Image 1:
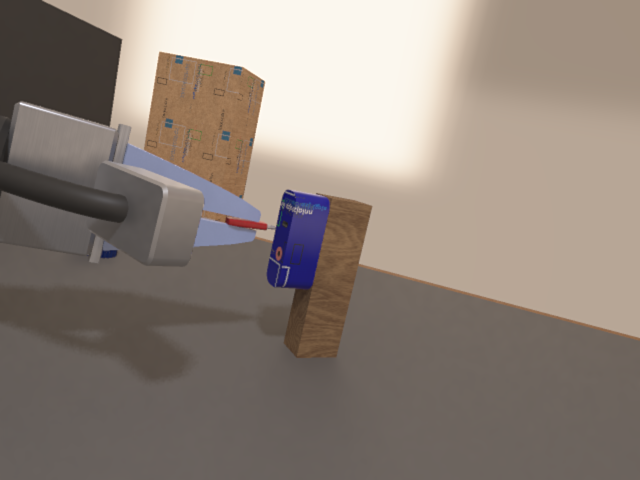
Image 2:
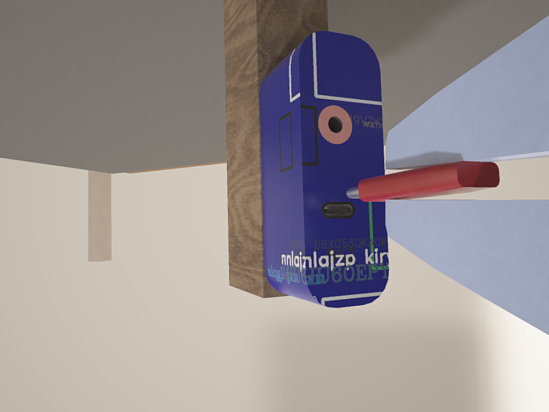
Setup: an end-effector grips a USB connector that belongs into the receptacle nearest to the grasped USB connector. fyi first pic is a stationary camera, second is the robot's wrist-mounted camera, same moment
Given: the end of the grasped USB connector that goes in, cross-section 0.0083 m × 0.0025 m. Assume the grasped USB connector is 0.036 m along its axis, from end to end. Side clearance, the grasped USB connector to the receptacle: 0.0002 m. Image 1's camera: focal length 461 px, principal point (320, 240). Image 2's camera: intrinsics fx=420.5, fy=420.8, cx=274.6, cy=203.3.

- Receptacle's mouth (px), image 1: (285, 224)
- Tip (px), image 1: (273, 227)
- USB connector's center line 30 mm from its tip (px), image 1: (234, 221)
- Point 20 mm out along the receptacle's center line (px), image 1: (260, 220)
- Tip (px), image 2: (360, 193)
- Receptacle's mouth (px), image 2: (338, 210)
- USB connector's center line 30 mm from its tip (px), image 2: (453, 178)
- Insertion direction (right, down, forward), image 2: [-0.39, 0.07, 0.92]
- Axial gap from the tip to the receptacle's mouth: 8.1 mm
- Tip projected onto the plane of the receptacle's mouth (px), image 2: (342, 196)
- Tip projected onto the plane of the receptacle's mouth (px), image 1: (283, 228)
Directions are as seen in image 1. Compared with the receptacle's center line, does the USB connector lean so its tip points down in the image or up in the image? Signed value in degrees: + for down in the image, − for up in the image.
0.0
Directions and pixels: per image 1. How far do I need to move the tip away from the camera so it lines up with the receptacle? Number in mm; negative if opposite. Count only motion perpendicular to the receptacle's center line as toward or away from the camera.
-2.1
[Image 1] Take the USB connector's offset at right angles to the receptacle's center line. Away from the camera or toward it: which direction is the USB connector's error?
Away from the camera.
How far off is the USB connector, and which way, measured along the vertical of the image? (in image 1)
3.5 mm toward the bottom
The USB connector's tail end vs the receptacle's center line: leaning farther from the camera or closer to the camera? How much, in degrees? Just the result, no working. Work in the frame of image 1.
0.0°
